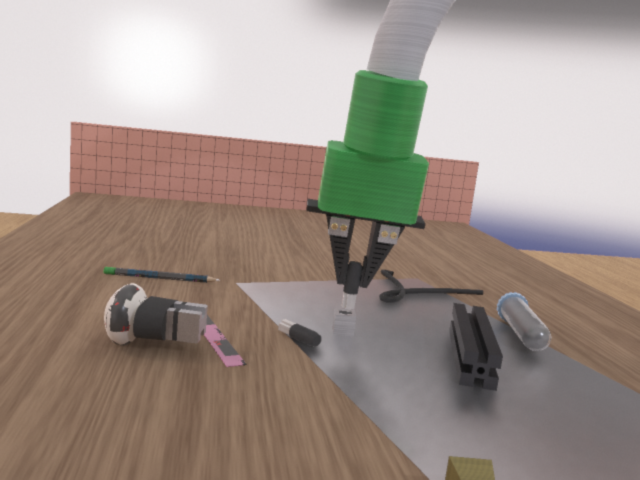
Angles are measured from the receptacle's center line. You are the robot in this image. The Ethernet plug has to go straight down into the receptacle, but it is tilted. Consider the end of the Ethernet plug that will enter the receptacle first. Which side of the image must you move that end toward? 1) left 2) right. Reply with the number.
2

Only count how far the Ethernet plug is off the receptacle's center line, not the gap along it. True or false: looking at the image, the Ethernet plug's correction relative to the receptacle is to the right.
False

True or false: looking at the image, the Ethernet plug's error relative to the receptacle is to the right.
True

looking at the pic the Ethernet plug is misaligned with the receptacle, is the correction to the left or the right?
to the left
